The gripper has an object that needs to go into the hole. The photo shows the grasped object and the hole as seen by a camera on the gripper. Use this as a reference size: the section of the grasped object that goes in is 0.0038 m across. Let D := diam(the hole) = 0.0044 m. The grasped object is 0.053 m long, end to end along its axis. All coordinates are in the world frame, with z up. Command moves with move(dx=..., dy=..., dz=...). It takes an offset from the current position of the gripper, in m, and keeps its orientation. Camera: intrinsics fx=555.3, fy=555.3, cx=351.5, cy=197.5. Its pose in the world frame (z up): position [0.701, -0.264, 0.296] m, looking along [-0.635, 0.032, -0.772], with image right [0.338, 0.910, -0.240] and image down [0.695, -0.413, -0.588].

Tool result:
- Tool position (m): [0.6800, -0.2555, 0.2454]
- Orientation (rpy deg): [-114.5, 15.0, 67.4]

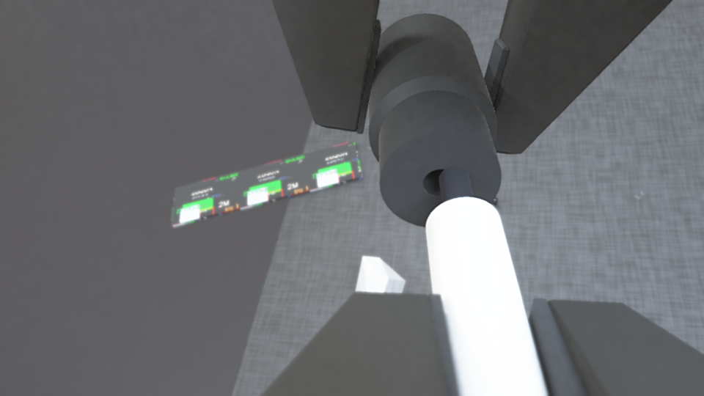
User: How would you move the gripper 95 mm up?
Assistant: move(dx=0.0000, dy=0.0000, dz=0.0950)
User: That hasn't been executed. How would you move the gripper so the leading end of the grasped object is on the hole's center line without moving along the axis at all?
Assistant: move(dx=-0.0005, dy=-0.0018, dz=-0.0006)
